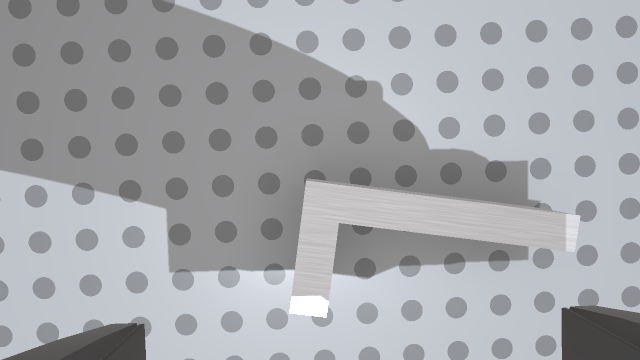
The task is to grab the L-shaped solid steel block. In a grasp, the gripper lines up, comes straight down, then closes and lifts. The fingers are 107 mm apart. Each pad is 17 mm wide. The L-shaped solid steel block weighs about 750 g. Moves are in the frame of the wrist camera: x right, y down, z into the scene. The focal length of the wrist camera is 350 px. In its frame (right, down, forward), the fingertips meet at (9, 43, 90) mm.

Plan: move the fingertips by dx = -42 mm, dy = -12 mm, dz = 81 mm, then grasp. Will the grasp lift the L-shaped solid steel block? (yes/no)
no

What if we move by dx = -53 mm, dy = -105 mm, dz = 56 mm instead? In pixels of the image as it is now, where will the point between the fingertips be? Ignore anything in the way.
(216, 32)

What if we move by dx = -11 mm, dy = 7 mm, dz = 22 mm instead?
(314, 335)
